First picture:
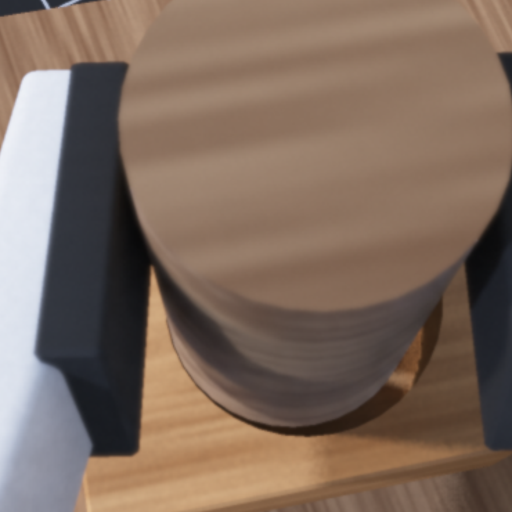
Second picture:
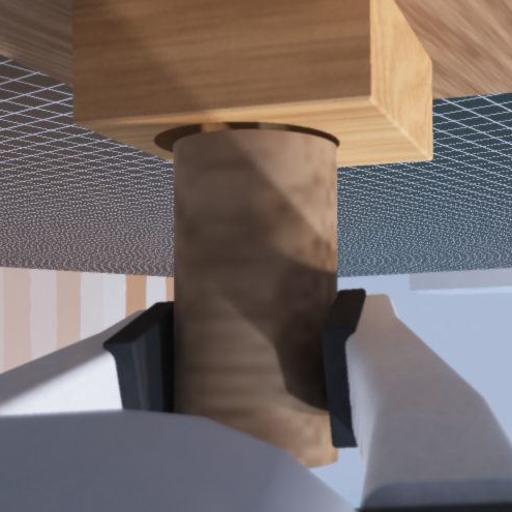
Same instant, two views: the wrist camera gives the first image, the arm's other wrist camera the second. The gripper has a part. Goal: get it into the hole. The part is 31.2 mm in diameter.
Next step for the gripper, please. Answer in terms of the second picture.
It's lined up and straight, so push it straight in.

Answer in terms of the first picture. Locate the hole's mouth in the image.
(304, 295)

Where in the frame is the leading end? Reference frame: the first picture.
(290, 302)

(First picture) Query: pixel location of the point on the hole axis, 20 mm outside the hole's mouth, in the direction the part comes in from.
(311, 251)

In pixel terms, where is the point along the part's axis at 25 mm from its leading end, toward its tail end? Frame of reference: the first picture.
(298, 245)

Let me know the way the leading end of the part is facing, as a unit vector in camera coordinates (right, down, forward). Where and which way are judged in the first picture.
[-0.02, 0.34, 0.94]

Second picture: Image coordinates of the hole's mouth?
(248, 143)

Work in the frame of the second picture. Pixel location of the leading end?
(255, 148)

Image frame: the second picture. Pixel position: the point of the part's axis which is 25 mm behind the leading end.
(256, 277)

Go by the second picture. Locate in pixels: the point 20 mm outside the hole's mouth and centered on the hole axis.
(248, 246)

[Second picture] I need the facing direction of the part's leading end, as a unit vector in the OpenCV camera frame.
[-0.01, -1.00, 0.02]

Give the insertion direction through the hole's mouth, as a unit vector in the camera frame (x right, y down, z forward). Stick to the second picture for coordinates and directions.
[-0.01, -1.00, 0.03]

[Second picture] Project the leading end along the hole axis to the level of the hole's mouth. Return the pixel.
(255, 142)

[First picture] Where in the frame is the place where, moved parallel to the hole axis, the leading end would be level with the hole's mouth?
(290, 304)
